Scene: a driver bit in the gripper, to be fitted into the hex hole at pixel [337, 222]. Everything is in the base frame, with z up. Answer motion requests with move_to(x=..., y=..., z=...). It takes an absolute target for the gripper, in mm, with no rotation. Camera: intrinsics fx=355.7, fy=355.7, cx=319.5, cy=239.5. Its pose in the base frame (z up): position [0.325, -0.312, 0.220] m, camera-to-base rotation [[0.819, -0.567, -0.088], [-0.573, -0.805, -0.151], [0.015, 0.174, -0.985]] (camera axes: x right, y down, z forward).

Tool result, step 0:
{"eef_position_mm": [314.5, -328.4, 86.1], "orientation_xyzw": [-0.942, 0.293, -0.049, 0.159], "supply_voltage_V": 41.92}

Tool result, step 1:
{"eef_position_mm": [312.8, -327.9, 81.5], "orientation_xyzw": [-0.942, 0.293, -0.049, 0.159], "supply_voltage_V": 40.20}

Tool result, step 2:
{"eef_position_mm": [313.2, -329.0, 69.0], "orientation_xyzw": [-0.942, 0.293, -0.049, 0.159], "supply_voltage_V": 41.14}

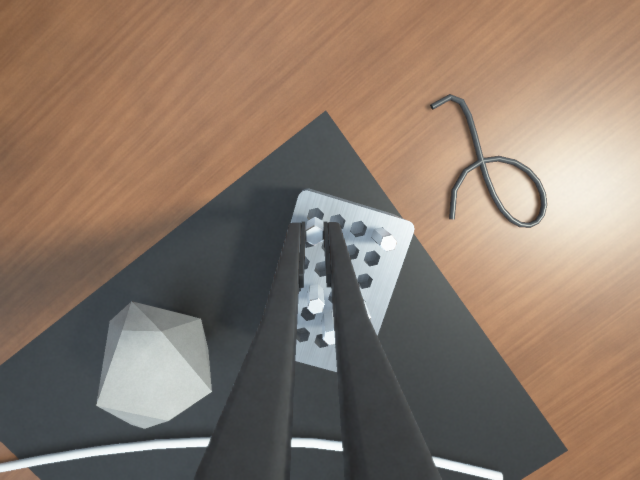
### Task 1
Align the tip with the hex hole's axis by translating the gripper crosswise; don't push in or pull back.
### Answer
move_to(x=322.8, y=-335.2, z=69.0)

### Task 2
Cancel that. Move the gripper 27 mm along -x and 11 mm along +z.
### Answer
move_to(x=286.2, y=-329.0, z=80.0)

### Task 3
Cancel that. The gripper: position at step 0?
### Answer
[314.5, -328.4, 86.1]
